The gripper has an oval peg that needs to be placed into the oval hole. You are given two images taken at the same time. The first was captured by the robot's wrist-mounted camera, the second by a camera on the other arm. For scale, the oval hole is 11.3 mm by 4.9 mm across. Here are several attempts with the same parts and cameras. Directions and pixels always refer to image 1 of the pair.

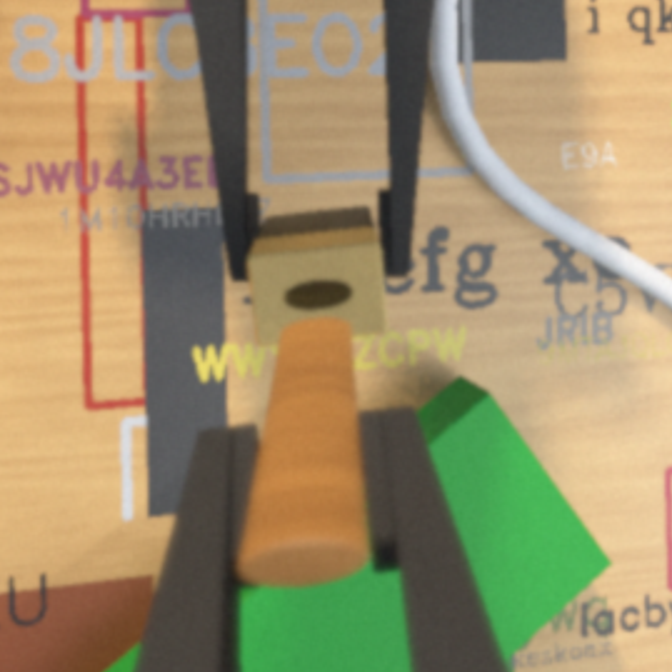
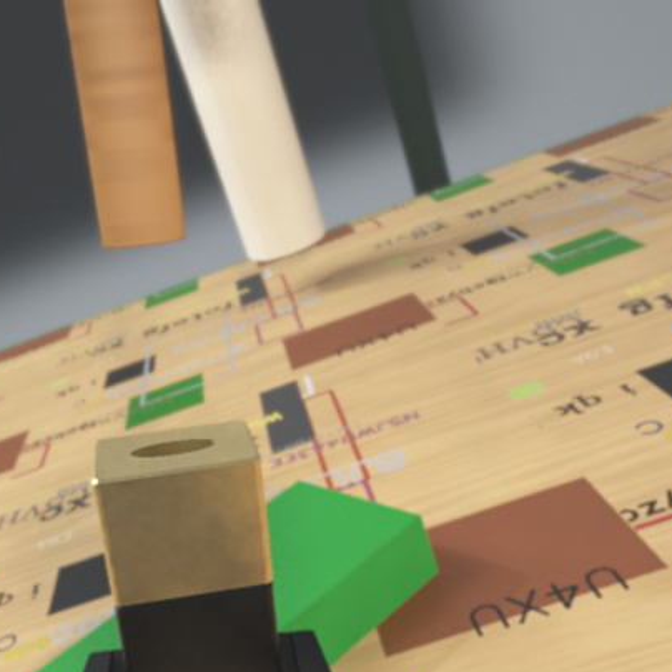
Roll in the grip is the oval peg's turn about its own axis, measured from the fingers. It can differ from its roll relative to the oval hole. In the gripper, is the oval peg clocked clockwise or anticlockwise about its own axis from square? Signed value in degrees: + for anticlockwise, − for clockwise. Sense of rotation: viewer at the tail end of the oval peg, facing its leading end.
0

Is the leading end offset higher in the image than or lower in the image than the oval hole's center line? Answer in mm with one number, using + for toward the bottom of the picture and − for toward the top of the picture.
0.0

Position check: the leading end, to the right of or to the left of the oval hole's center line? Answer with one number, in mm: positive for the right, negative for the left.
0.0

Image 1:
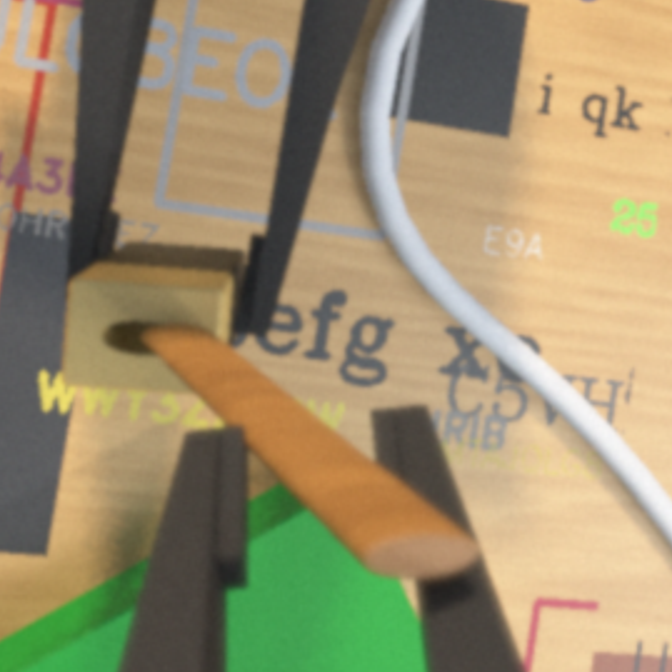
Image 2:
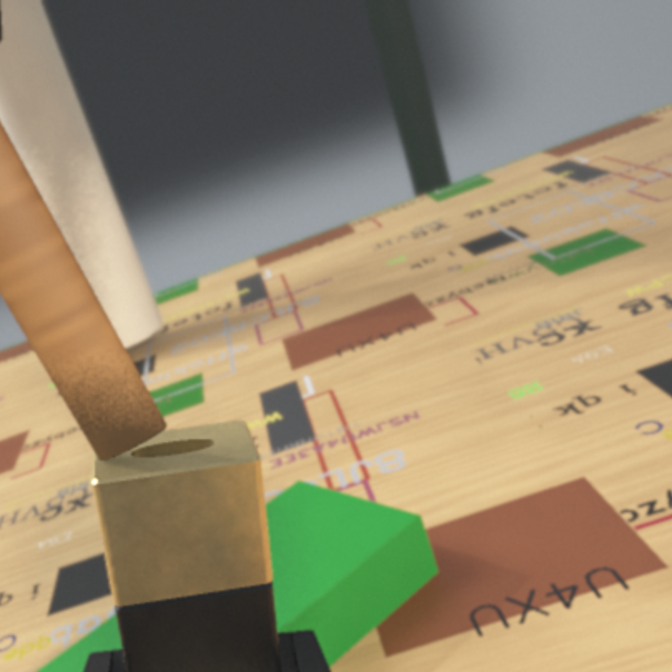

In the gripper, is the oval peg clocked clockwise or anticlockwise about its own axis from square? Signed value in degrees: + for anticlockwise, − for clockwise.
-10

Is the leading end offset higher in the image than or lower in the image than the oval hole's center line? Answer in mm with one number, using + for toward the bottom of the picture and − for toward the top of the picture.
-0.6

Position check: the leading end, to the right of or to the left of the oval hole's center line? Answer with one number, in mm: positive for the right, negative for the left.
5.0
